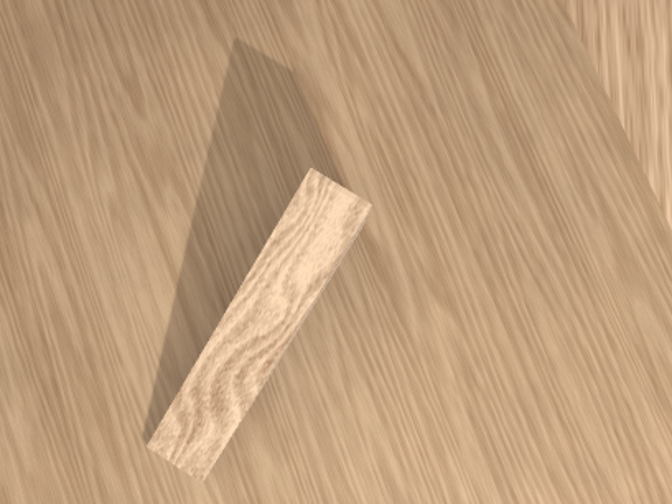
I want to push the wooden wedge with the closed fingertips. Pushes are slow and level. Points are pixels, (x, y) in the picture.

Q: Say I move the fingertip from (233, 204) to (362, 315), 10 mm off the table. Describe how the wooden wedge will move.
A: It slides, and turns clockwise by about 45° (seen from above).
